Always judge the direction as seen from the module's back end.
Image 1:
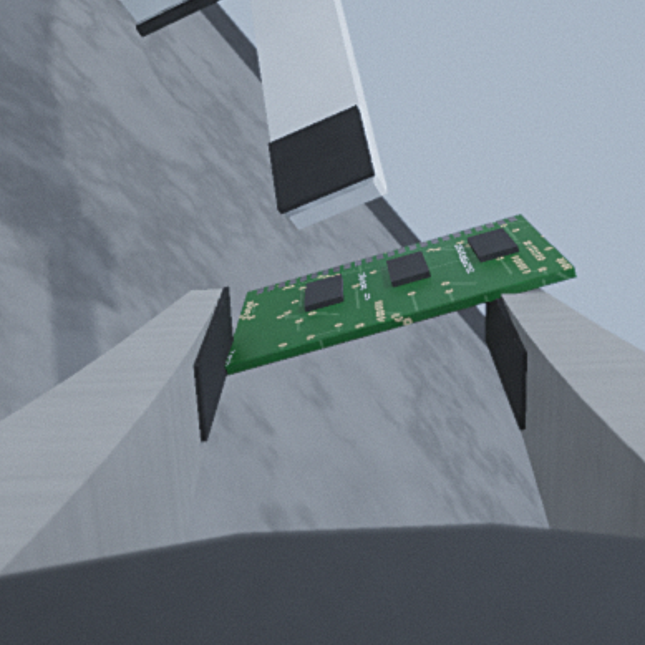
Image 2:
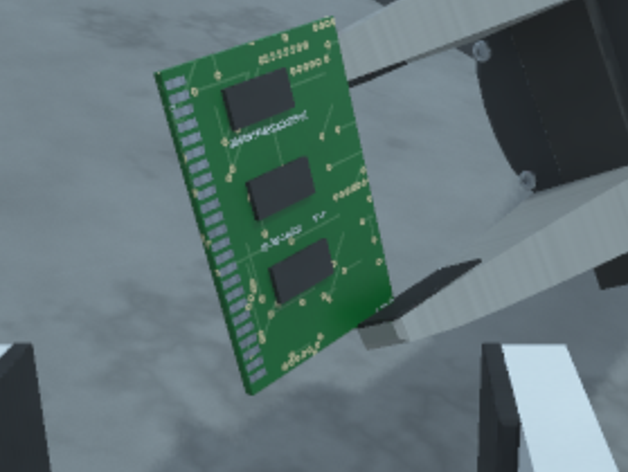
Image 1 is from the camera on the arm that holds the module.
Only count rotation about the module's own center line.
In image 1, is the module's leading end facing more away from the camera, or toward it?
away
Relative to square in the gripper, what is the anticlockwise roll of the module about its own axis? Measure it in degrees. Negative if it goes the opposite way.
14
